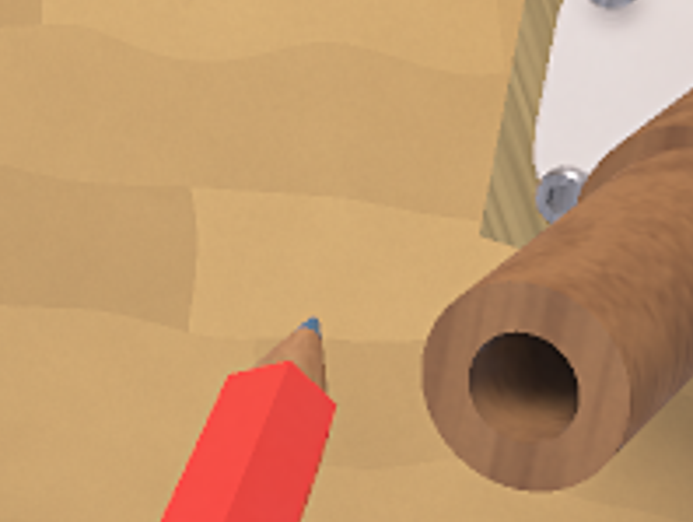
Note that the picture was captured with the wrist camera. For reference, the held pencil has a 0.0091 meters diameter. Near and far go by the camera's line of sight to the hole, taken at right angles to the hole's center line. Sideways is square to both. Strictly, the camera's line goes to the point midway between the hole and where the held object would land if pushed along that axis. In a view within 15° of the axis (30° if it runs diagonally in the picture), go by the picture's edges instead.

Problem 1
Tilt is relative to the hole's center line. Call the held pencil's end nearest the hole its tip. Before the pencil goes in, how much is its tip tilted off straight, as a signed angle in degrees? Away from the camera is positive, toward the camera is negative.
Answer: +15°
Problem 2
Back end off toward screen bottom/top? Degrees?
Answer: Toward screen bottom, 12°
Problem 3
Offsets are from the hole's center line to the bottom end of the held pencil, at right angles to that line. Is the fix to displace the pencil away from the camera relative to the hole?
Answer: No
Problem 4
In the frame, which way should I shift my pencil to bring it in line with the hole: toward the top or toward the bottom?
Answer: bottom
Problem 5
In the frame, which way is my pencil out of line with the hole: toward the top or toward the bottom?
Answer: top
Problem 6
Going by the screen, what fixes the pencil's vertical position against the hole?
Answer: Bring it lower
